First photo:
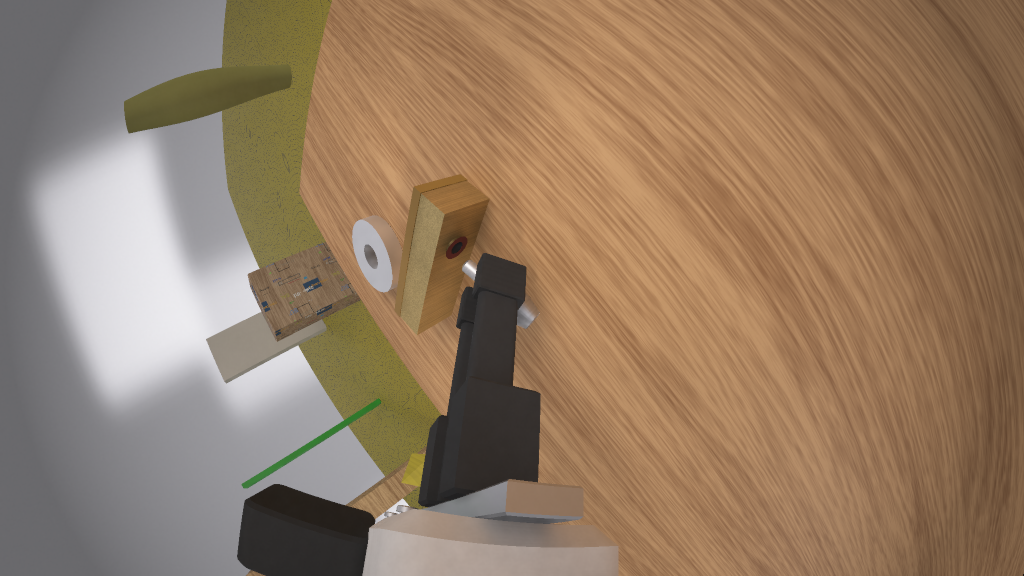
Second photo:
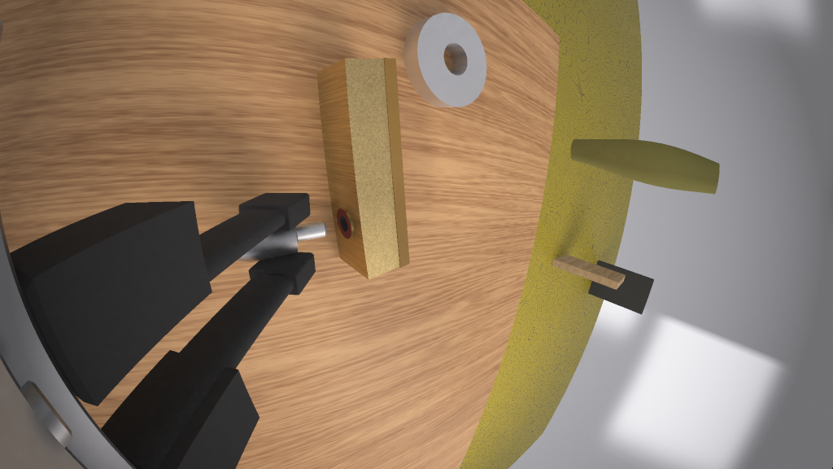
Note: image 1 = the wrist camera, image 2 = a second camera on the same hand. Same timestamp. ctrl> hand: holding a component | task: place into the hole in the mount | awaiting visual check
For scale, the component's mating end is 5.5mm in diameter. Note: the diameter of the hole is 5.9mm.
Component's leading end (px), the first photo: (465, 264)
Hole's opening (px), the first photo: (456, 247)
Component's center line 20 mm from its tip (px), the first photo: (504, 297)
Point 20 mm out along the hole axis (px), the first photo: (491, 280)
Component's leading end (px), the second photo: (325, 228)
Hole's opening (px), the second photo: (343, 223)
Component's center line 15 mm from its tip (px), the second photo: (282, 236)
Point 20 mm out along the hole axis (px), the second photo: (290, 240)
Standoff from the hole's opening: 7.9 mm
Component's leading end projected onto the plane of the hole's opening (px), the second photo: (346, 222)
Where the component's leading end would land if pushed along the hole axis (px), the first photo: (452, 251)

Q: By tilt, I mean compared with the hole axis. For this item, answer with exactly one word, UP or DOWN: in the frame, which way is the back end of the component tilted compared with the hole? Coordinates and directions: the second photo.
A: UP

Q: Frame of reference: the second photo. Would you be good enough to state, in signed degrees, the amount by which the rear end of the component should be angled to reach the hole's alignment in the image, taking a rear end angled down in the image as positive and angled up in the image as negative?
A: +7°

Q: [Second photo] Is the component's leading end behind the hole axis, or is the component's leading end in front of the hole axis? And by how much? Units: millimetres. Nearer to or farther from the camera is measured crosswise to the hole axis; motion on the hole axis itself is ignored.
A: 2.4 mm in front

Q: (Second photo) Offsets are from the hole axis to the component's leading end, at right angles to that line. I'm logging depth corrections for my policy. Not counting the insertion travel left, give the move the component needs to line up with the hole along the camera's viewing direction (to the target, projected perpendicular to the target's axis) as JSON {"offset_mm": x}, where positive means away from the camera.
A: {"offset_mm": 2.4}

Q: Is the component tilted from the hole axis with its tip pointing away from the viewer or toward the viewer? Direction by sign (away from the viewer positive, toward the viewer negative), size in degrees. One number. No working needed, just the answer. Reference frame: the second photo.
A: -6

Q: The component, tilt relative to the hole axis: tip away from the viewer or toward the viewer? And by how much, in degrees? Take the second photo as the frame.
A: 6° toward

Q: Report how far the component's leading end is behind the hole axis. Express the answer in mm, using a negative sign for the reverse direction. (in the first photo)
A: -0.6
